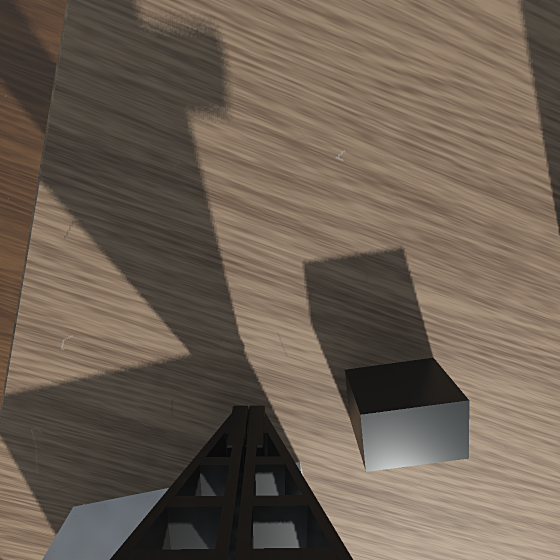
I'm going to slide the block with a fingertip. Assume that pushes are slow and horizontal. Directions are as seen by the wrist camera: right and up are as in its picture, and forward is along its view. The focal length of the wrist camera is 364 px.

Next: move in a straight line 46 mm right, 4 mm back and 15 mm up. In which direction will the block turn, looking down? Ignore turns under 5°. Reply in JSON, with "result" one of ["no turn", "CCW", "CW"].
{"result": "CW"}
